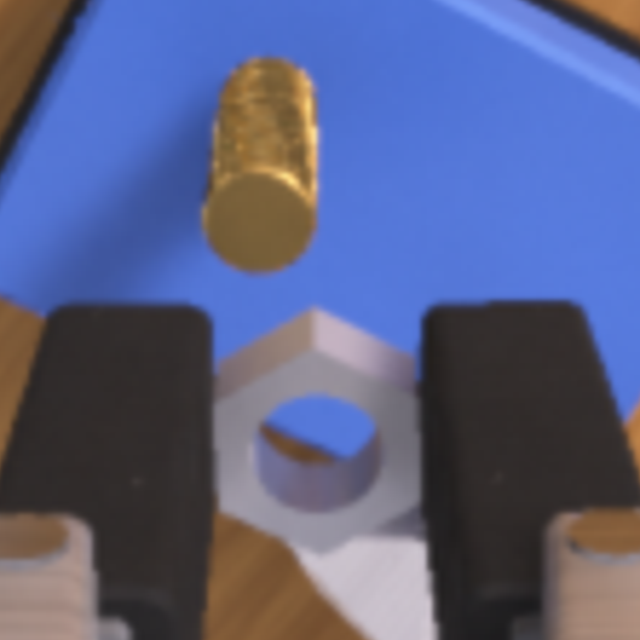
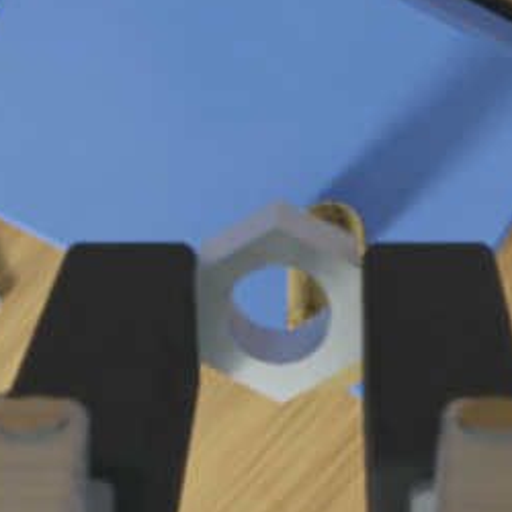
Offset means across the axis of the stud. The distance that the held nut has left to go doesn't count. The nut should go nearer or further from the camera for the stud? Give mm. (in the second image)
Further, 10.0 mm.
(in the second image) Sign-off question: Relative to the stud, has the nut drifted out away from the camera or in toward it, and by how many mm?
In toward the camera, 10.0 mm
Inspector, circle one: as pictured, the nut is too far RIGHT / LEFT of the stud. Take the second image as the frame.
Left
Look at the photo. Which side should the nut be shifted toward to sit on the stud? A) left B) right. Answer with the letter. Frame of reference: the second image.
B
